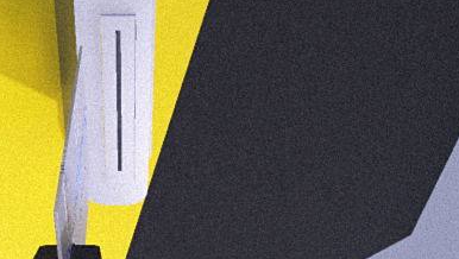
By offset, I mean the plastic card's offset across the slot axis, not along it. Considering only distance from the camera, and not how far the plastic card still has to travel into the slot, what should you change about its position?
Move it closer to the camera

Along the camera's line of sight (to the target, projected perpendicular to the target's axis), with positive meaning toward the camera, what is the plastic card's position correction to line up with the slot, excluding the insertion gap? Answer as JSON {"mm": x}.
{"mm": 1.5}

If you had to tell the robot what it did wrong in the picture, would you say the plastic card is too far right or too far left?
I'd say it's too far left.

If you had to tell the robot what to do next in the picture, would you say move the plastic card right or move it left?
I'd say move it right.

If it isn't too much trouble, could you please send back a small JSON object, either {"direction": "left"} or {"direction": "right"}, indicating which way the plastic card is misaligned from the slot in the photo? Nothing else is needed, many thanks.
{"direction": "left"}
